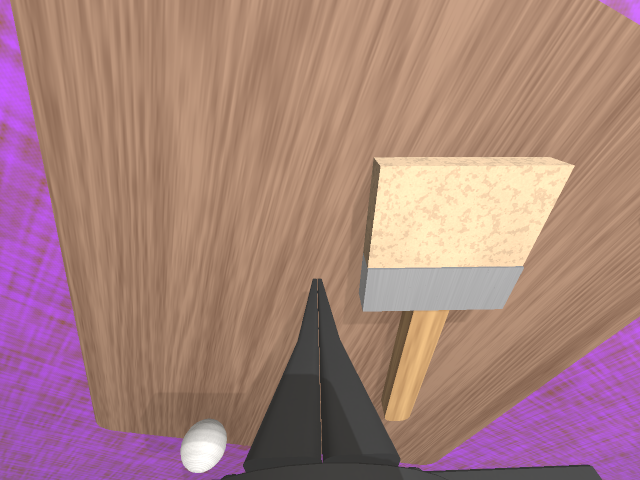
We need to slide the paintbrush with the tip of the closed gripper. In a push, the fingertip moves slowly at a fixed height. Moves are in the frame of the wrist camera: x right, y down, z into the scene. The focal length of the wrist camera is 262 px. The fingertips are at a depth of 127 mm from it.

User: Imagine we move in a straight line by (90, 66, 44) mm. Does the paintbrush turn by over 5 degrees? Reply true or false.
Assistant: true

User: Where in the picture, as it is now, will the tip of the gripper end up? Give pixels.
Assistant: (456, 378)

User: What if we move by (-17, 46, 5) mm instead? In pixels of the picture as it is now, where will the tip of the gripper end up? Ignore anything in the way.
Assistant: (284, 379)

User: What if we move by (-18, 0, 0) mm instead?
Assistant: (281, 290)
